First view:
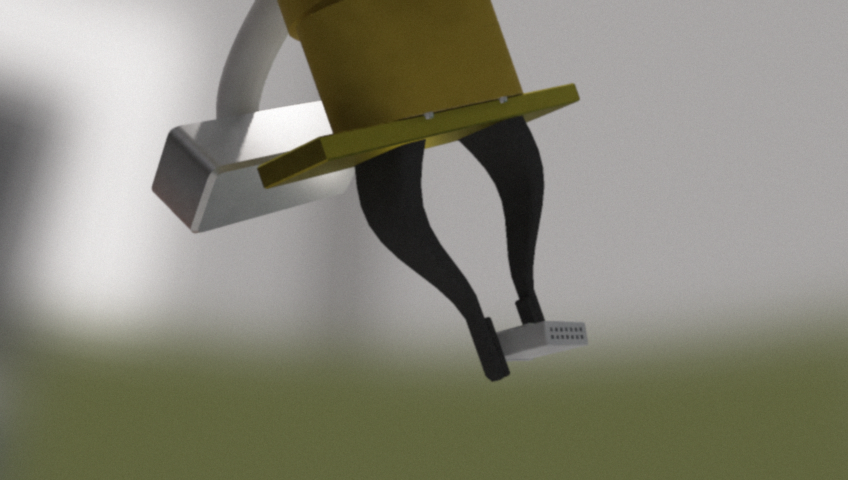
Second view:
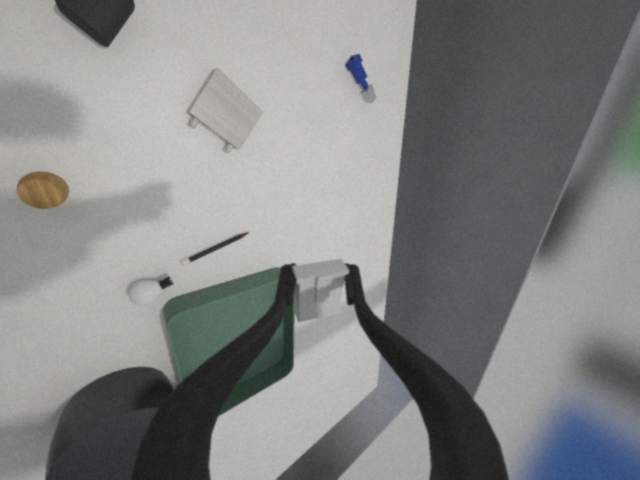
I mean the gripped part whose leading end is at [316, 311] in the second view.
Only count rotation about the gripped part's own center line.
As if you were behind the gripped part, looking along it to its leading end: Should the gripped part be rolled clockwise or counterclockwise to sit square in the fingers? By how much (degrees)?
18.3° clockwise
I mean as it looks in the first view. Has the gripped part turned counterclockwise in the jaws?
No
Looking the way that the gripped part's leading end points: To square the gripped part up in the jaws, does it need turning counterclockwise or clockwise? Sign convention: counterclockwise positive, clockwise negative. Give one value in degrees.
-18.3
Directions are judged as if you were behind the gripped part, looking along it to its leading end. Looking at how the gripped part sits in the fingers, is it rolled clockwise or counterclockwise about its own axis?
Counterclockwise
